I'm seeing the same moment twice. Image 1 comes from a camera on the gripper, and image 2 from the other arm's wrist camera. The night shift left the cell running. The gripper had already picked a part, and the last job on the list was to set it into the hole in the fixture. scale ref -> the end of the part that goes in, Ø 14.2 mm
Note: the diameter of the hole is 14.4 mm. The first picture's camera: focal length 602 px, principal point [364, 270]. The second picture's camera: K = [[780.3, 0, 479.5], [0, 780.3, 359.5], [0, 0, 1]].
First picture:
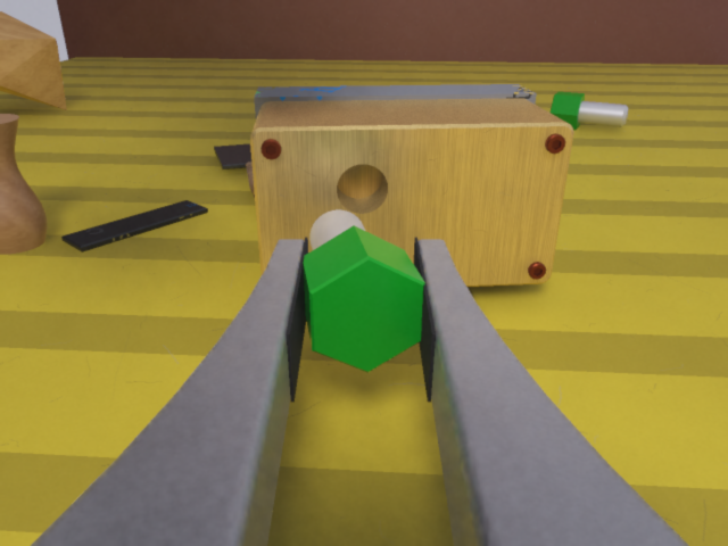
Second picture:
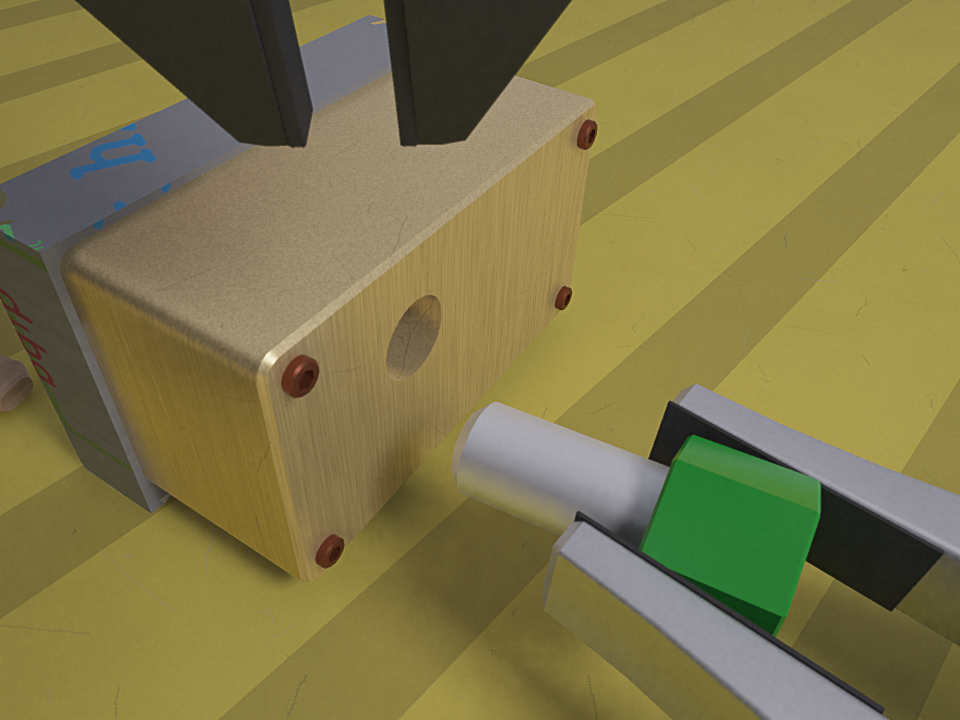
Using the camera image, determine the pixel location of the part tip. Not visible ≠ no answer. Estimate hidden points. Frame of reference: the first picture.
[336, 233]
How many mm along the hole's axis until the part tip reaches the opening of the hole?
15 mm
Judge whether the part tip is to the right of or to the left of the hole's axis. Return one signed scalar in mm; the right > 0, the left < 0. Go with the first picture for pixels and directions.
-9
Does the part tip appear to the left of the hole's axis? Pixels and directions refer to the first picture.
yes
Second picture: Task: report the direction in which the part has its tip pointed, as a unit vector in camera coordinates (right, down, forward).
[-0.89, -0.32, 0.34]
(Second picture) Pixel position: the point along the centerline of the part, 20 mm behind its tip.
[596, 494]
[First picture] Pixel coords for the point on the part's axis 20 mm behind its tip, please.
[347, 263]
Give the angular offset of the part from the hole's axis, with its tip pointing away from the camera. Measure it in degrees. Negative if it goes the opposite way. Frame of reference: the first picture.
1
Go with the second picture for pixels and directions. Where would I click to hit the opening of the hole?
[414, 338]
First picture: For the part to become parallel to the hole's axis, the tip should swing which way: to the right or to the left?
right
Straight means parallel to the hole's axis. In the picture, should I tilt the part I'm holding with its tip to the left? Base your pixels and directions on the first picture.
No
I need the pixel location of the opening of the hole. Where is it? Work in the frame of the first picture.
[362, 189]
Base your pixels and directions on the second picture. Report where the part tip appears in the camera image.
[468, 443]
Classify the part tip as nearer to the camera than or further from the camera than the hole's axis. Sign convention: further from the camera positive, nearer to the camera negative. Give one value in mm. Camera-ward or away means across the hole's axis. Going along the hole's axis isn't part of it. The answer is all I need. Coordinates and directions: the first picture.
5
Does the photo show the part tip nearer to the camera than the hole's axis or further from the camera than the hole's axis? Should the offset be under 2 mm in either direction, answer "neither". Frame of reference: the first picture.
further
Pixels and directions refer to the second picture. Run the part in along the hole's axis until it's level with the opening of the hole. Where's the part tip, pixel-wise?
[384, 399]
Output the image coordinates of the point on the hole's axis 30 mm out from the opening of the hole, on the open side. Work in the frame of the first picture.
[373, 230]
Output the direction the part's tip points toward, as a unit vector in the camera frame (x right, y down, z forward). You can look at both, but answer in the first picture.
[-0.17, -0.40, 0.90]
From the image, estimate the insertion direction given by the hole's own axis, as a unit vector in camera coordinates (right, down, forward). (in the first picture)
[-0.09, -0.44, 0.89]
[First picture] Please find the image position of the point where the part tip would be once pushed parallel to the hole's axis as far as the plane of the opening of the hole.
[334, 212]
